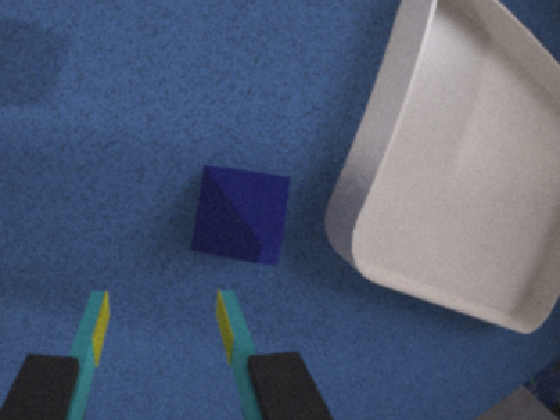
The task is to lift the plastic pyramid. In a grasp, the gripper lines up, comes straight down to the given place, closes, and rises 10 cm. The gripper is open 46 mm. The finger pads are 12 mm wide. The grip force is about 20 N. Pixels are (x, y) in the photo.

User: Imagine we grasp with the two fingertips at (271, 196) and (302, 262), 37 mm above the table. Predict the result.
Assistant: It slips out as the fingers close.
